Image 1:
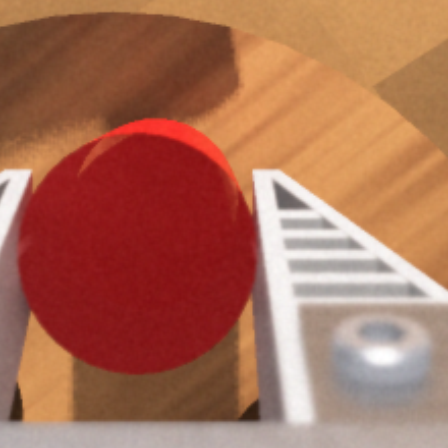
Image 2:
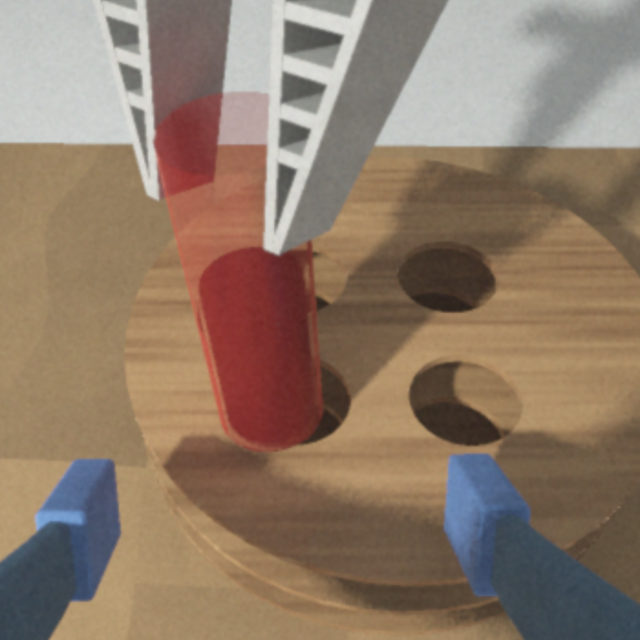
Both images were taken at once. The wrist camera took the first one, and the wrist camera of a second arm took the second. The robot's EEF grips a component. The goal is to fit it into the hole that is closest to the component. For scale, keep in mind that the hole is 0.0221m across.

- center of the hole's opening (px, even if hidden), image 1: (148, 250)
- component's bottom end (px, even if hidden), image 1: (156, 200)
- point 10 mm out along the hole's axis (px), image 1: (137, 257)
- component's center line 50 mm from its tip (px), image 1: (141, 241)
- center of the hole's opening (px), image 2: (295, 398)
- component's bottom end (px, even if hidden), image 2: (271, 413)
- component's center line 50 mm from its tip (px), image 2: (237, 194)
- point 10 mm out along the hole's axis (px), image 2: (294, 367)
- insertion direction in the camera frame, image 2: [0.04, 0.56, 0.83]
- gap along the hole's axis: 1.0 mm
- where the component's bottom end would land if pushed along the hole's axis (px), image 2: (271, 415)
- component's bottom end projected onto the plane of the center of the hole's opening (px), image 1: (157, 199)
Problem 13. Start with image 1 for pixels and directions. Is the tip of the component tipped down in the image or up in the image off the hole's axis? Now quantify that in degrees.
up, 1.4°
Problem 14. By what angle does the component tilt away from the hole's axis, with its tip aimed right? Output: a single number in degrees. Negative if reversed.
-5.3
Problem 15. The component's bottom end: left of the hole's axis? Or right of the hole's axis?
right
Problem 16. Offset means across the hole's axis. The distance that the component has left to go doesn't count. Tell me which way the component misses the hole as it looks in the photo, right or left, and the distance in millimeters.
Right, 1.1 millimeters
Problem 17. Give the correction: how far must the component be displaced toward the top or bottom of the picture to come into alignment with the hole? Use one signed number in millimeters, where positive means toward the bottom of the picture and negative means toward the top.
+6.2 mm
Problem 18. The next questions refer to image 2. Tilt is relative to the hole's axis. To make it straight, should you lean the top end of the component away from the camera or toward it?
toward
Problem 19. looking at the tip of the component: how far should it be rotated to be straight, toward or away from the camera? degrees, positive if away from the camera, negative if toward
+4.5°
